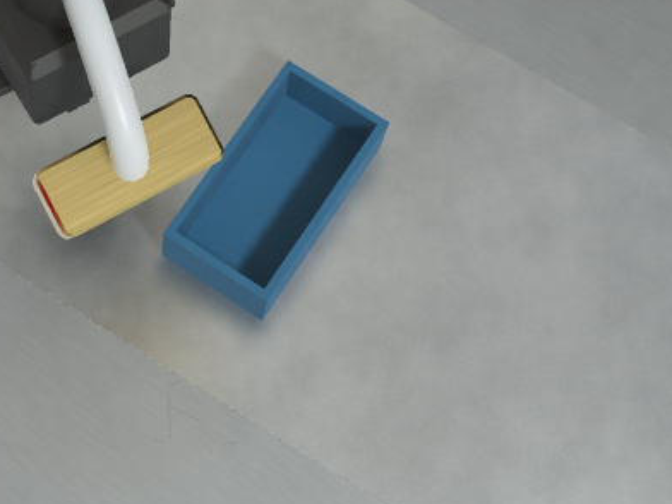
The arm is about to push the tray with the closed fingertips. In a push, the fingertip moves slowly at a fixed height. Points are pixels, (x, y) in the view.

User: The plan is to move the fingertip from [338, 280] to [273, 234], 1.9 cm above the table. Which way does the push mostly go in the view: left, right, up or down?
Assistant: left

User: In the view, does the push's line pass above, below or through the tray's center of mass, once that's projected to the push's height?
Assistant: Below it

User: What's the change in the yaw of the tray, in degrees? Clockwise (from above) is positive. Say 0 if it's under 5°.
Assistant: 19
